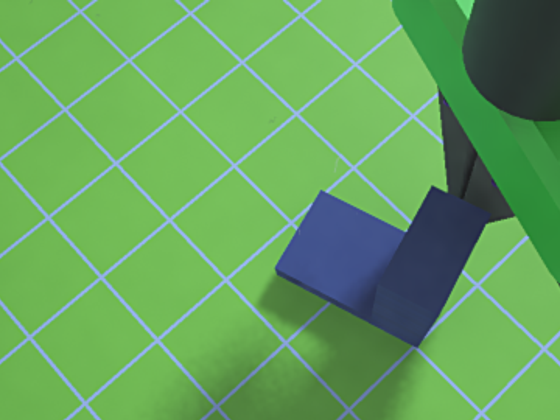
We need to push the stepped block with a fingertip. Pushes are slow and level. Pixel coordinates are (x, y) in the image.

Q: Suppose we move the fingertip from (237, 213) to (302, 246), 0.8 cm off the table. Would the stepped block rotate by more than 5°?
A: No
